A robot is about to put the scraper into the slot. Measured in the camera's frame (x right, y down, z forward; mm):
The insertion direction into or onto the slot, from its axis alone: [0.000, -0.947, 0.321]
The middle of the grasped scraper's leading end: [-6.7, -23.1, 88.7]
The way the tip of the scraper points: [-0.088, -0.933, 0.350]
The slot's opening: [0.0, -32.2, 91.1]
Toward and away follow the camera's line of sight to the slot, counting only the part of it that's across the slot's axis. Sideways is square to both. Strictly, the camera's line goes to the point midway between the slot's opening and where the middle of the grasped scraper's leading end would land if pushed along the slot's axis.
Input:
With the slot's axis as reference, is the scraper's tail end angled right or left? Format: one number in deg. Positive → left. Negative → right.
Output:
-4.9

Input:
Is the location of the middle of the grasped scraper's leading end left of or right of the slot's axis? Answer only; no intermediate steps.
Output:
Left

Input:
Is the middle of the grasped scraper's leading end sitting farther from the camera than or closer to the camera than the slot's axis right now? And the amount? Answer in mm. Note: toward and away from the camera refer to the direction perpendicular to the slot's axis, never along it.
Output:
Farther, 1.0 mm

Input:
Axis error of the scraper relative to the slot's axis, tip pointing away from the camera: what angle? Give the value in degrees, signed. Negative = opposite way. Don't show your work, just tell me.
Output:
2.1
